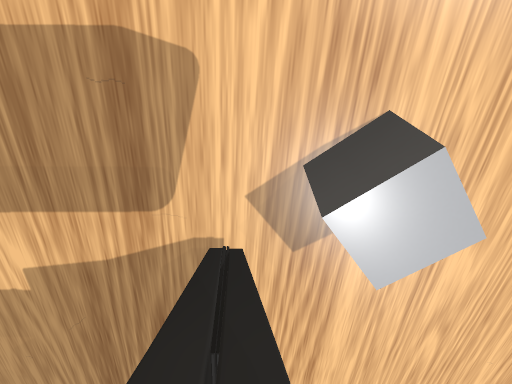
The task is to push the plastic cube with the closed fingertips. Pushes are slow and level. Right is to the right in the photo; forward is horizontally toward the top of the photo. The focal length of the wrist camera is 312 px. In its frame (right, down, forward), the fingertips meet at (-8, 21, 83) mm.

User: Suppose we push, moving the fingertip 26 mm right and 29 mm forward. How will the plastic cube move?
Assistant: It slides, and turns clockwise by about 40° (seen from above).
